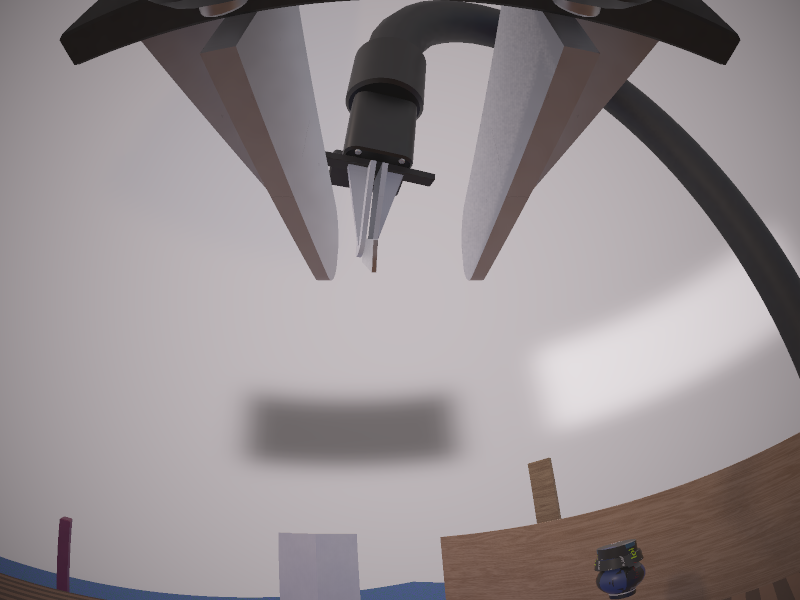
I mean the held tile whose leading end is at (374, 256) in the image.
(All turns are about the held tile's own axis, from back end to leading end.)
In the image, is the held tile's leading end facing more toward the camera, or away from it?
toward
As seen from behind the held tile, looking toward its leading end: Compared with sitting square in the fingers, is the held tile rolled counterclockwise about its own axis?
no
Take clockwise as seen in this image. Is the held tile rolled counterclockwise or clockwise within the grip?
counterclockwise
